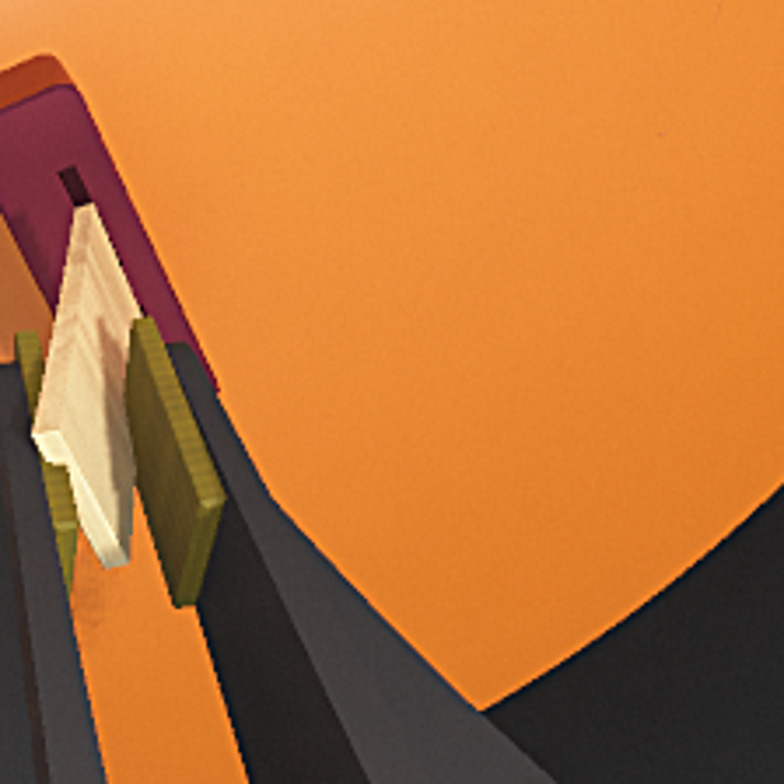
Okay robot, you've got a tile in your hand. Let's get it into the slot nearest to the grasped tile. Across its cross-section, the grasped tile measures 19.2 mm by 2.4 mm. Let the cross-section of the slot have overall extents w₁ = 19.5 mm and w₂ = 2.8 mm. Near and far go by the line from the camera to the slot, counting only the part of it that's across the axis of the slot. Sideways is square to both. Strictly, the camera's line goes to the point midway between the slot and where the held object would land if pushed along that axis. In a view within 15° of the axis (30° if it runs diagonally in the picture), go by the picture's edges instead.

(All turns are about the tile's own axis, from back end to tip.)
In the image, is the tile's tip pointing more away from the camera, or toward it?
Away

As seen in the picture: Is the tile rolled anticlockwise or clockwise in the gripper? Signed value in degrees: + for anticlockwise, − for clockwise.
21

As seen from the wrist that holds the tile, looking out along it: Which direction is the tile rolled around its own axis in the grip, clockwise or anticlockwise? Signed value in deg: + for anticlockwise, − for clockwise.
21

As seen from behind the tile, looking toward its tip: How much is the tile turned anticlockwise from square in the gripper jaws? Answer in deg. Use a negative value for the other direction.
21

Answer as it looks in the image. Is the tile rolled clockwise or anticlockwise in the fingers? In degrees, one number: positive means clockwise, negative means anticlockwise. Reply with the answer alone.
-21
